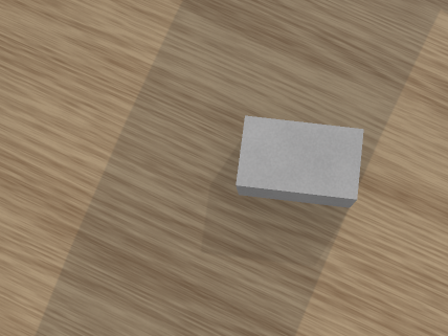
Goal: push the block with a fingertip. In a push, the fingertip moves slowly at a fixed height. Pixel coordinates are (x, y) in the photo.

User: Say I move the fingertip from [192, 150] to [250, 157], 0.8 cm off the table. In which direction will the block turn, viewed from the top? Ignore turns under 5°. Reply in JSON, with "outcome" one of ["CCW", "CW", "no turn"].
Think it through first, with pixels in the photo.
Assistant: In the photo, it goes mostly right.
The center of mass is at [299, 163].
The push's line passes through the center of mass.
Pushing right, through the center of mass, slides it with almost no turn.
Answer: {"outcome": "no turn"}
